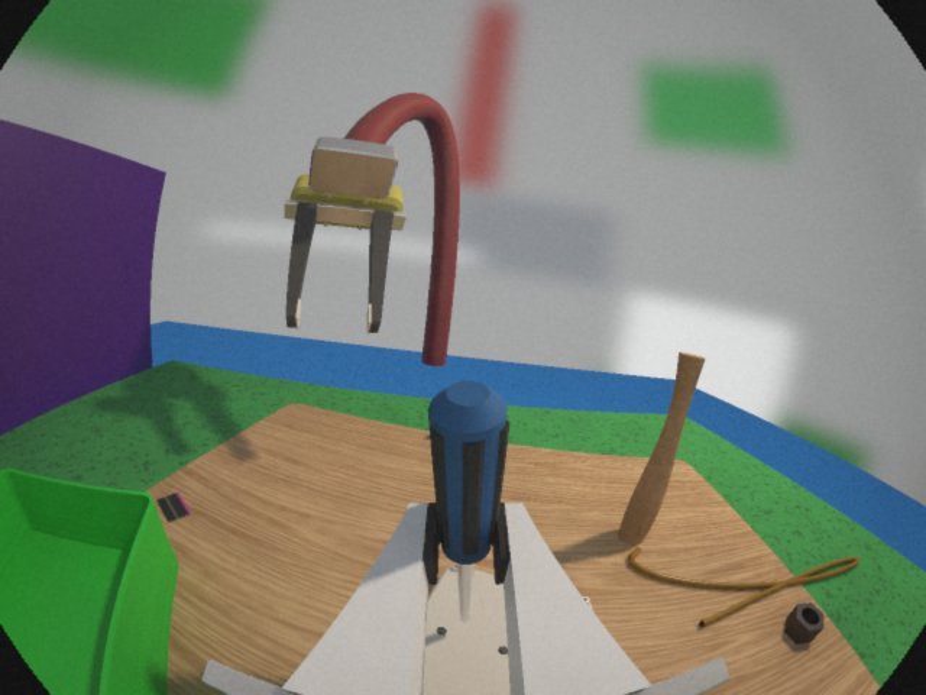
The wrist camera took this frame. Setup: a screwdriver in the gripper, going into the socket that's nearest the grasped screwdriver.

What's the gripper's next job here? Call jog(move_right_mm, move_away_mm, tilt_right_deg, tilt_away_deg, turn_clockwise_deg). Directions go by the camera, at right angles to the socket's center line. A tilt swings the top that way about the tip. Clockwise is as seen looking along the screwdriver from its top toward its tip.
jog(-8.7, -2.1, 5, 18, 21)
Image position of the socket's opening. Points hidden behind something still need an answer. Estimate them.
[441, 630]
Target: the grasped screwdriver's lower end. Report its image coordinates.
[464, 617]
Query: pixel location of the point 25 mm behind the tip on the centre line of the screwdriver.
[465, 600]
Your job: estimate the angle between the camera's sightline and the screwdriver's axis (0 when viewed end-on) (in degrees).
16
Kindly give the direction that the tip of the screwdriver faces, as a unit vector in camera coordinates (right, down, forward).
[0.00, 0.89, 0.46]
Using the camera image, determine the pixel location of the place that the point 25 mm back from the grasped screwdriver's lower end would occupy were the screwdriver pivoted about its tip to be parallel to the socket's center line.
[473, 585]
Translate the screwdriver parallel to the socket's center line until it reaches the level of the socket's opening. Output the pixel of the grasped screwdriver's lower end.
[461, 631]
